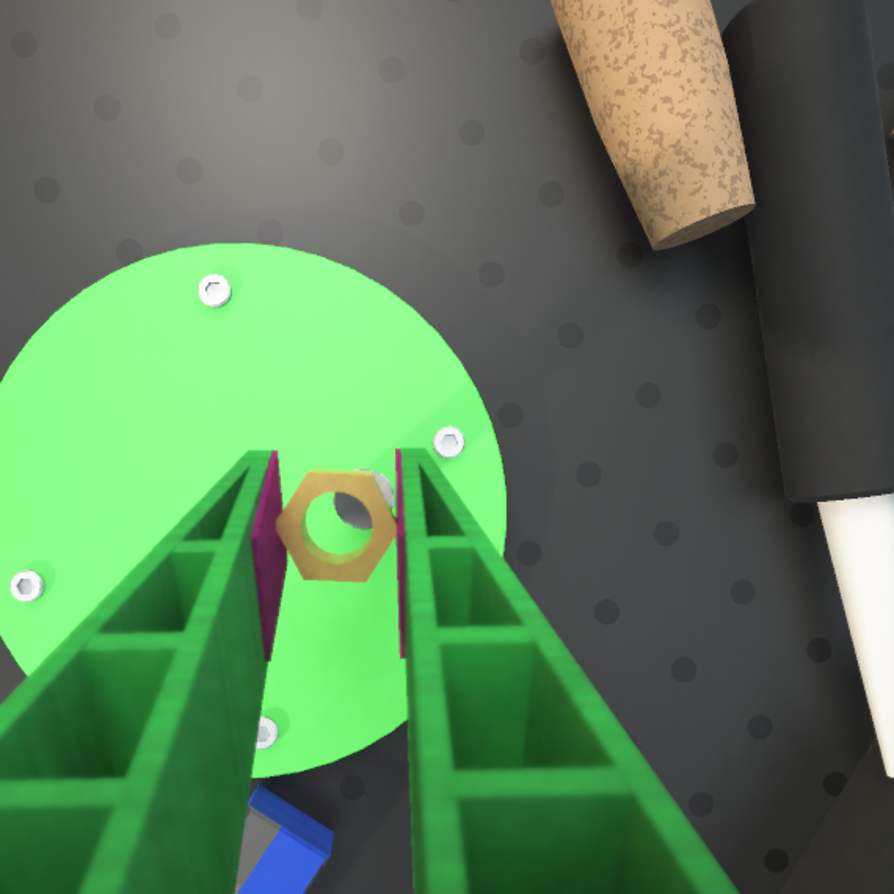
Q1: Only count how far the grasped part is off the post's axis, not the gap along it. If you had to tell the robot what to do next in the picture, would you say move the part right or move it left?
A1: I'd say move it right.
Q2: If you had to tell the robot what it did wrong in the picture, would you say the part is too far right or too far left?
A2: I'd say it's too far left.
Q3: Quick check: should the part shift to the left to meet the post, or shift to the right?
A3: It should shift to the right.
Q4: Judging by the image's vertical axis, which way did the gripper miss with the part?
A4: Down
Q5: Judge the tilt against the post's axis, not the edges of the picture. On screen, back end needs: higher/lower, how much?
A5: Higher, 5°
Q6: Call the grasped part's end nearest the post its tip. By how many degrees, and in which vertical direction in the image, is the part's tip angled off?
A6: 5° up
